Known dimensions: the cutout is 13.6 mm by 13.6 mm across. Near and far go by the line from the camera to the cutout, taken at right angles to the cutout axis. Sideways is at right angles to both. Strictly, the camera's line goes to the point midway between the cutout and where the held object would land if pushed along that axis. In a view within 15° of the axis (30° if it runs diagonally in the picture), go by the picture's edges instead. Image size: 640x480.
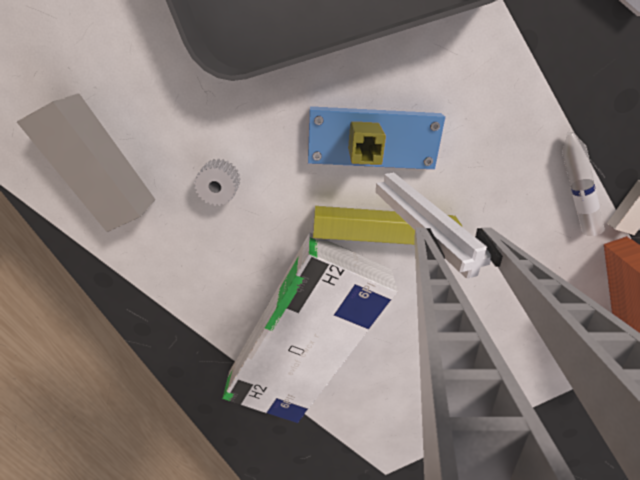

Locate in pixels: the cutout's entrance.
(368, 149)

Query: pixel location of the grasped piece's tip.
(387, 185)

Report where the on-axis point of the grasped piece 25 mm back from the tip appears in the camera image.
(417, 211)

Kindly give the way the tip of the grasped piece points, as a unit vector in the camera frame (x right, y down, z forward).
[-0.35, -0.51, 0.79]

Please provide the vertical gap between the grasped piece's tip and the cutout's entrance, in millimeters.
41.5

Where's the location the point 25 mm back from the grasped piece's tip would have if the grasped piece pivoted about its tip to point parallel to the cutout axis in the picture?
(396, 209)

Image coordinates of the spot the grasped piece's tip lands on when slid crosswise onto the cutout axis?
(378, 177)

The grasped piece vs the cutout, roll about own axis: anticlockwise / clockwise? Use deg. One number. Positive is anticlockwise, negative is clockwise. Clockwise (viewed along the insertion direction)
3

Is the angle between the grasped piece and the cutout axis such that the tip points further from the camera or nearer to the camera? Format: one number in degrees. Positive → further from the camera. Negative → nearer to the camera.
-12

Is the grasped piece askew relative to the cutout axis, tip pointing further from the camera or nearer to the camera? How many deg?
12 degrees nearer

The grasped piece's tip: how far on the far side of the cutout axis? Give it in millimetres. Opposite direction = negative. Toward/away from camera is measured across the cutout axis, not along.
4.7

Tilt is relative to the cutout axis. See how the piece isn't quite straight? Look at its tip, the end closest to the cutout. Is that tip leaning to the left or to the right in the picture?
Left

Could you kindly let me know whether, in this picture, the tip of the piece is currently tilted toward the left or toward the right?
The tip is tilted toward the left.
